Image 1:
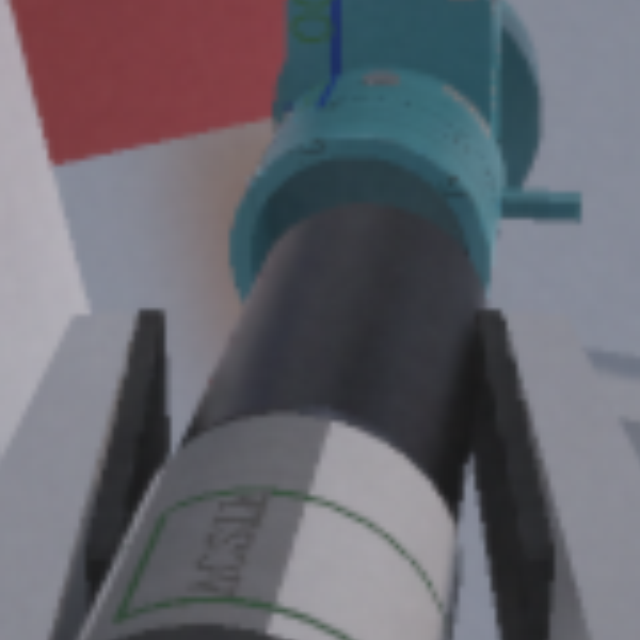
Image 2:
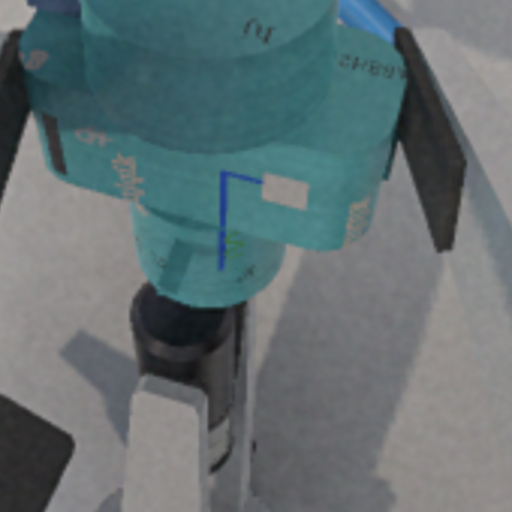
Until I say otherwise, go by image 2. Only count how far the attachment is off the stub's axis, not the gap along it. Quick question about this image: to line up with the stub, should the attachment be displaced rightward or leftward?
It should be displaced leftward.
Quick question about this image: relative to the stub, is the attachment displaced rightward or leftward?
It's displaced rightward.
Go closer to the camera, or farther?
Closer.
